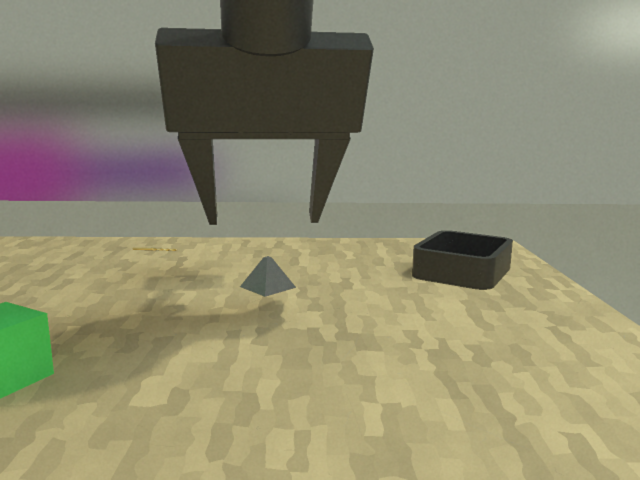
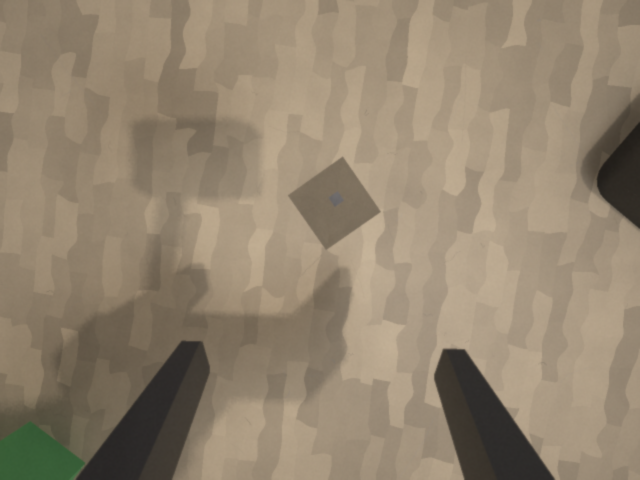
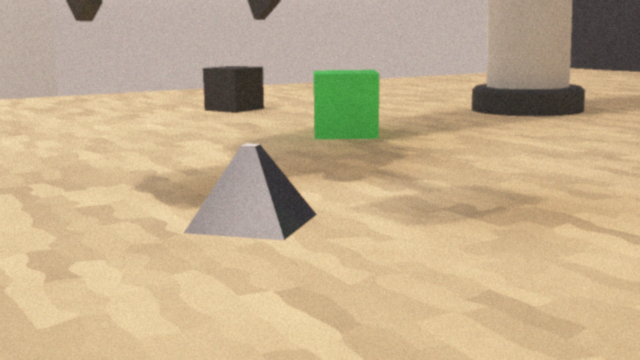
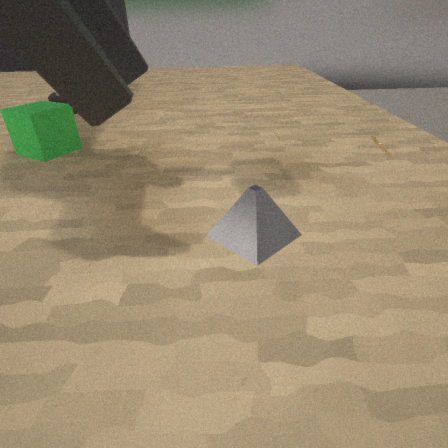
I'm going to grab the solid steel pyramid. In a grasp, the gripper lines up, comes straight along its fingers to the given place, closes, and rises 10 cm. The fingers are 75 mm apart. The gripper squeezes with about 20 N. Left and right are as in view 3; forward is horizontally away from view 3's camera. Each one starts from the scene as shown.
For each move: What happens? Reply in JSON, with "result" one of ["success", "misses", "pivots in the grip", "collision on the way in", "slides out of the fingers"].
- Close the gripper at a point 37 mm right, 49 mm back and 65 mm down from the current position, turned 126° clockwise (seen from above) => {"result": "slides out of the fingers"}
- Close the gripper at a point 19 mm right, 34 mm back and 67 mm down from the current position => {"result": "slides out of the fingers"}
